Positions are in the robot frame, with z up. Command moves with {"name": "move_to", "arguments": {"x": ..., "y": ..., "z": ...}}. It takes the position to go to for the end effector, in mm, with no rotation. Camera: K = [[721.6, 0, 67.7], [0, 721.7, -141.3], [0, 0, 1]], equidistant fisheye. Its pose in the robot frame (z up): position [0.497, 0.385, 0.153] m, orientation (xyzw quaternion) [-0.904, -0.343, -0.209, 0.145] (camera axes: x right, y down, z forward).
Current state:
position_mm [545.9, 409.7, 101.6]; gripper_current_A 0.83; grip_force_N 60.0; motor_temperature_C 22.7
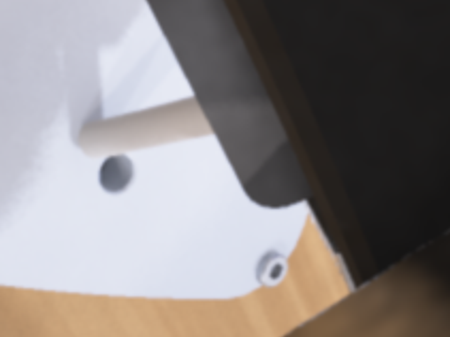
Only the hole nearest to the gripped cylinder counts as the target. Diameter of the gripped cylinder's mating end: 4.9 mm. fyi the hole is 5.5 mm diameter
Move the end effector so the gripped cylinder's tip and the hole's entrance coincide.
{"name": "move_to", "arguments": {"x": 552.8, "y": 408.3, "z": 100.5}}
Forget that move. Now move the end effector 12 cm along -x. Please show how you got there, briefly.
Now at [545.9, 409.7, 101.6]
Move by [-120.0, 0.0, 0.0]
x: 545.9 - 120.0 = 425.9
y: 409.7 + 0.0 = 409.7
z: 101.6 + 0.0 = 101.6
Answer: {"name": "move_to", "arguments": {"x": 425.9, "y": 409.7, "z": 101.6}}
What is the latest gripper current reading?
0.83 A
